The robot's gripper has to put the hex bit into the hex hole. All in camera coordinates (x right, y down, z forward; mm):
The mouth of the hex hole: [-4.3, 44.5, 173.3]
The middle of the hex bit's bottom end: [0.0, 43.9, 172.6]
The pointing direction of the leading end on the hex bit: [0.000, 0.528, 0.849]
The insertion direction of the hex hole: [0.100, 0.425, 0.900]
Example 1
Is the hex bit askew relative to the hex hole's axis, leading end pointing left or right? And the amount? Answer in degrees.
5.7° left
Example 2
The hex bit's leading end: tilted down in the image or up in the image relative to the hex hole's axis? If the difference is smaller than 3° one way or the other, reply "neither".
down
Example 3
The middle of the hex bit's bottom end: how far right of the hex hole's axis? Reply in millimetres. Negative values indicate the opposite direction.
+4
